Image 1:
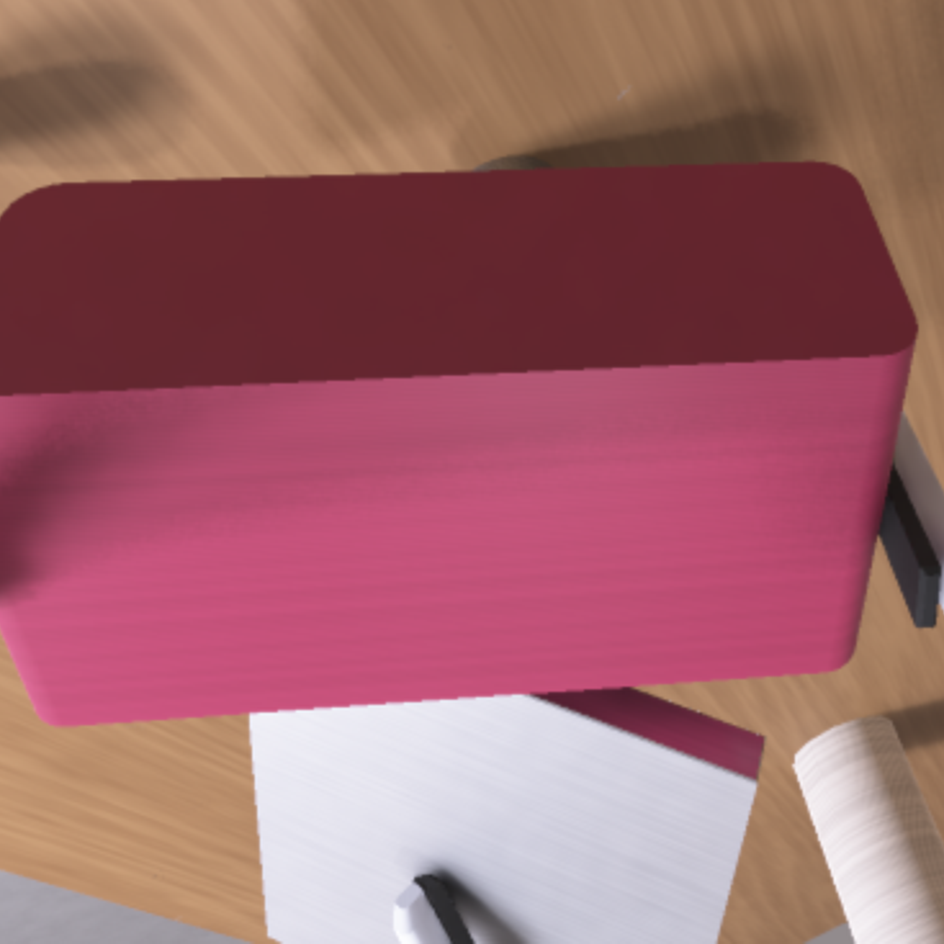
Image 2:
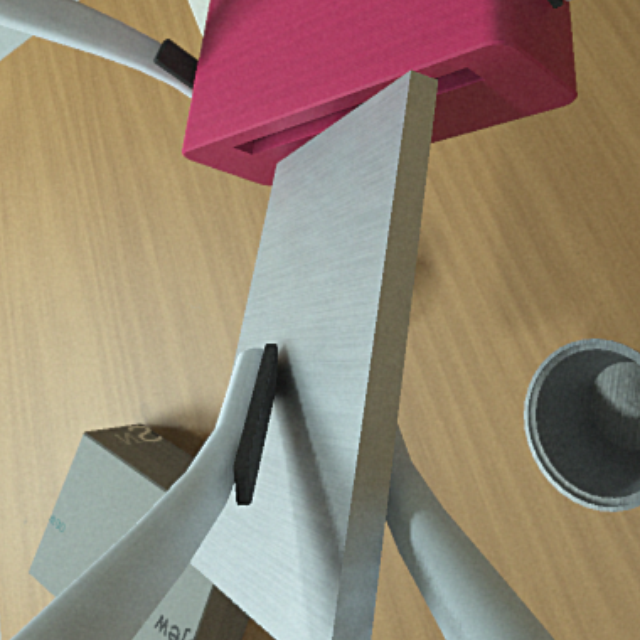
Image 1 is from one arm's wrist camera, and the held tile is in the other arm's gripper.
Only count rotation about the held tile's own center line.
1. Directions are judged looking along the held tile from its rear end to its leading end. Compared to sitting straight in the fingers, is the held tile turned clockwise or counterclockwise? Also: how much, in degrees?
28 degrees clockwise
